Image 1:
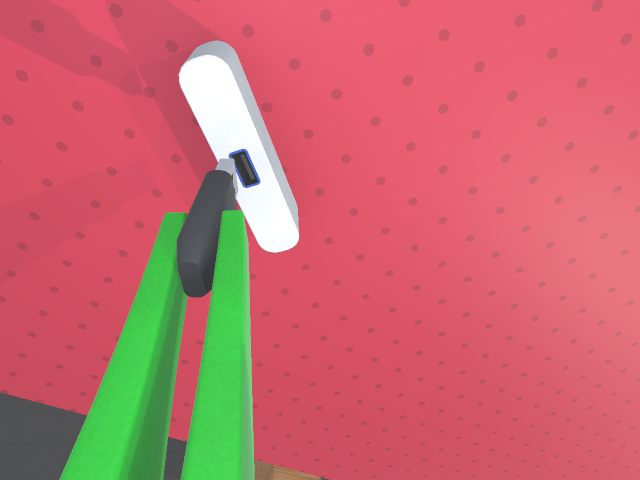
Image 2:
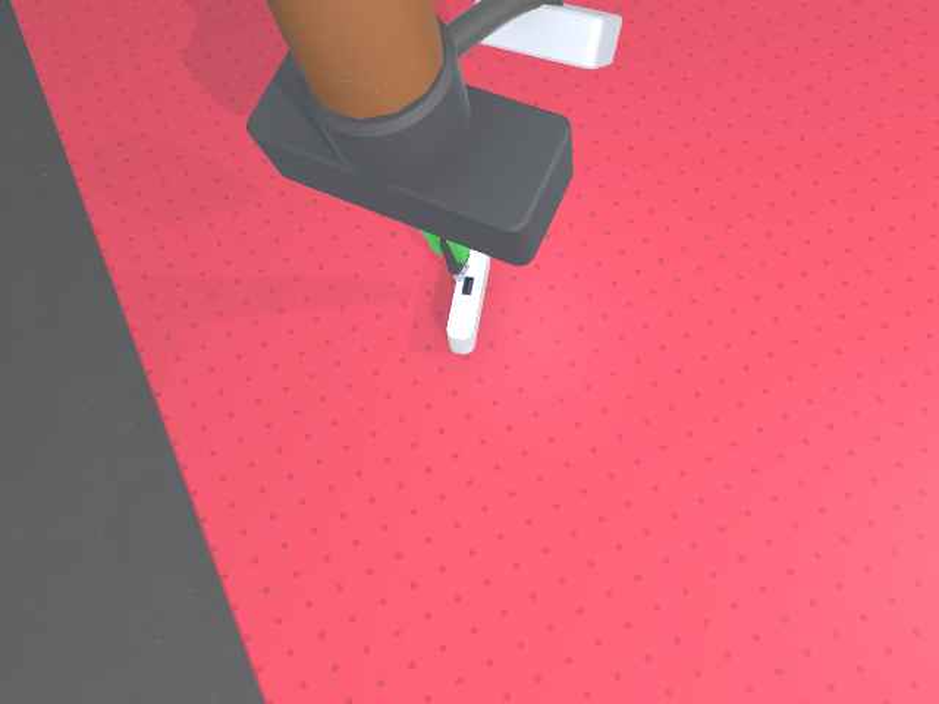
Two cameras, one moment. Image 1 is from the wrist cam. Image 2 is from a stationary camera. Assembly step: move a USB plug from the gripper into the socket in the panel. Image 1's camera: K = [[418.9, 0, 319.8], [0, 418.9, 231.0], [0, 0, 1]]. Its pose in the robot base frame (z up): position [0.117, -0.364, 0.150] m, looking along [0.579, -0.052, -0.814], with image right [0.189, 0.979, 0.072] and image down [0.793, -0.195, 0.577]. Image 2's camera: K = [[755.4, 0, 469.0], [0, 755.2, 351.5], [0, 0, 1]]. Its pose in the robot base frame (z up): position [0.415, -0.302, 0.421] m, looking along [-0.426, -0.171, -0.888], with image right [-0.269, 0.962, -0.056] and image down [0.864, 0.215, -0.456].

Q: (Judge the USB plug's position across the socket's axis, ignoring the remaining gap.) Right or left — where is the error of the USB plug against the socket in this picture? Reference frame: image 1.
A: Left
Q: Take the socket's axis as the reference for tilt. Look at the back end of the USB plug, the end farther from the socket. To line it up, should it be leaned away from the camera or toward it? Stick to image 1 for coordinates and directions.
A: Toward it
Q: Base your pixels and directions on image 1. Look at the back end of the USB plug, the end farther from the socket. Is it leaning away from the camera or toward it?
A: Away
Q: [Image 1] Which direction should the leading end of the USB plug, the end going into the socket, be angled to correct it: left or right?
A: left
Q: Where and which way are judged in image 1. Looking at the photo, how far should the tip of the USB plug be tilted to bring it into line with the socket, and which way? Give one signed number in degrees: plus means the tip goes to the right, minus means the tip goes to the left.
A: -4°
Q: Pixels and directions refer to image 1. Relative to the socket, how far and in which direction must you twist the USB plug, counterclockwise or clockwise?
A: Twist it 17° counterclockwise.
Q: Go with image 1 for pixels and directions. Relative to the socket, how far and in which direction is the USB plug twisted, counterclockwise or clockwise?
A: It's twisted 17° clockwise.
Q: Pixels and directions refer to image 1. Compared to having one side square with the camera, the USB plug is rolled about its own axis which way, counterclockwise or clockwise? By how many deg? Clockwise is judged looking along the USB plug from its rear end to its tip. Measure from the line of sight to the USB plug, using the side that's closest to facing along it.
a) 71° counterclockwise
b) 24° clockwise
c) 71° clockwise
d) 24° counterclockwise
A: d
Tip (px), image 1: [229, 174]
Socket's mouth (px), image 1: [245, 168]
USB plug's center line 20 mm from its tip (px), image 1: [216, 211]
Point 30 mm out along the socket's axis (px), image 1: [237, 217]
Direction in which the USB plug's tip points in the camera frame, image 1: [0.01, -0.62, 0.79]
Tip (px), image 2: [462, 273]
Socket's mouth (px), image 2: [467, 285]
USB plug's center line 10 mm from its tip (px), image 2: [460, 265]
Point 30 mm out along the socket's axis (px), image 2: [464, 258]
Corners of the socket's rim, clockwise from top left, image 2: [465, 277], [473, 277], [470, 294], [462, 293]
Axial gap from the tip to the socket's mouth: 8 mm
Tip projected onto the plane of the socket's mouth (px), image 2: [463, 280]
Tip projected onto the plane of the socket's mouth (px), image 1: [231, 163]
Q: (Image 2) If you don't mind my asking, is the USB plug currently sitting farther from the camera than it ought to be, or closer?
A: farther
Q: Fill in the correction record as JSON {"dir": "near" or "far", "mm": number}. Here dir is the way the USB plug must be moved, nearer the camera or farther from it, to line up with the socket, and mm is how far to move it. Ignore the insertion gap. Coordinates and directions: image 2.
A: {"dir": "near", "mm": 4}
